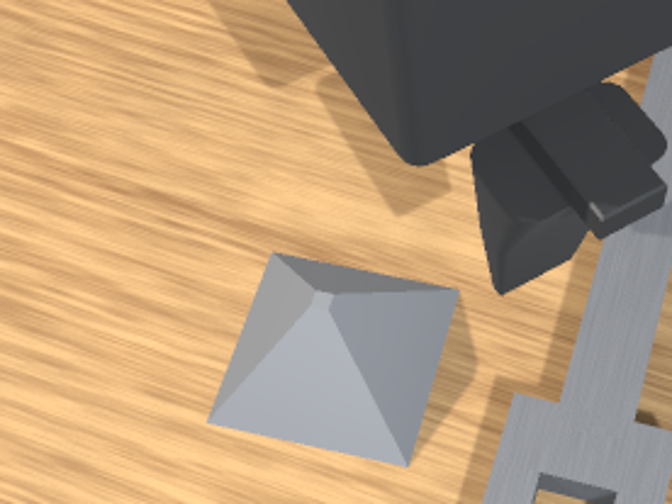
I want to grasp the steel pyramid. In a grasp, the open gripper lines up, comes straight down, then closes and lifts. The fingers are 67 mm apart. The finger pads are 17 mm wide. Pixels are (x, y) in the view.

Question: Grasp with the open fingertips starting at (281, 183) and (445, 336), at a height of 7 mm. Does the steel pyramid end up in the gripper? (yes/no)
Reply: no
